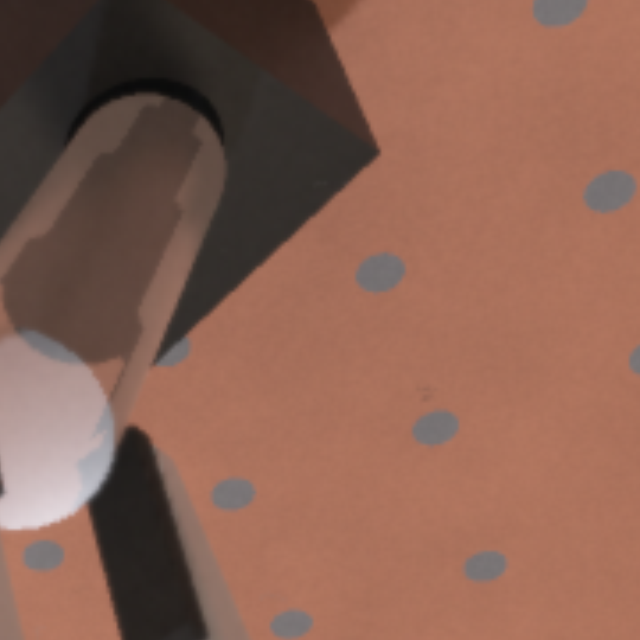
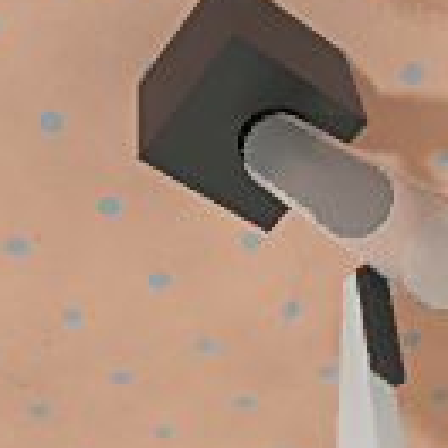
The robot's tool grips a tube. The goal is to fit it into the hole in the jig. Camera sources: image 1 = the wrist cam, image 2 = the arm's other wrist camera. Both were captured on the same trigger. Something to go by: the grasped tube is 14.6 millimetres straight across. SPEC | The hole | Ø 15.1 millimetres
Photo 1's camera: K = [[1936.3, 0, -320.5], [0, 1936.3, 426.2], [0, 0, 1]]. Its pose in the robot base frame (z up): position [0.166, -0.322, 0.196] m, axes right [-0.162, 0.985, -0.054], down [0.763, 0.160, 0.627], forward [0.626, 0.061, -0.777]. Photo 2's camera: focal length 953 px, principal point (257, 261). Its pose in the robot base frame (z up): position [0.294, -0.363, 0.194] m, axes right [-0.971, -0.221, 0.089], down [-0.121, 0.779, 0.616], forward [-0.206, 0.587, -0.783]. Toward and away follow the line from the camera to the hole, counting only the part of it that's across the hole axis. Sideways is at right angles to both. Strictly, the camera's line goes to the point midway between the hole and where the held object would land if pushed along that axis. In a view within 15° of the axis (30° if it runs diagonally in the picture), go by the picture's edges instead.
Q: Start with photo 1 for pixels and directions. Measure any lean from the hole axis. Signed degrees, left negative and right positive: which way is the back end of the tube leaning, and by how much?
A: -12°
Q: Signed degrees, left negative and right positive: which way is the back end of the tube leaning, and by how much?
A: -12°
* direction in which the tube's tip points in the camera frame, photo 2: [-0.34, -0.33, 0.88]
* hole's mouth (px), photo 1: (143, 147)
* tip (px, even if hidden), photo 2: (277, 150)
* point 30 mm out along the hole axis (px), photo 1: (190, 330)
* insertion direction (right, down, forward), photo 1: [0.05, -0.63, 0.78]
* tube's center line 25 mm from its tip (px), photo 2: (329, 183)
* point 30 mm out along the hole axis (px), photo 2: (293, 230)
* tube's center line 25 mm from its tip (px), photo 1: (103, 246)
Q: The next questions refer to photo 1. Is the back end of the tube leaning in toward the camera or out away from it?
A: toward
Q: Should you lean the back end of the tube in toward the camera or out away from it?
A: away
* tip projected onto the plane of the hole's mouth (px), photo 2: (275, 140)
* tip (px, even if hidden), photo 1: (147, 167)
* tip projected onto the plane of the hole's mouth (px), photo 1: (142, 147)
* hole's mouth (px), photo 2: (275, 141)
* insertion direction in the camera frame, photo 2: [-0.09, -0.62, 0.78]
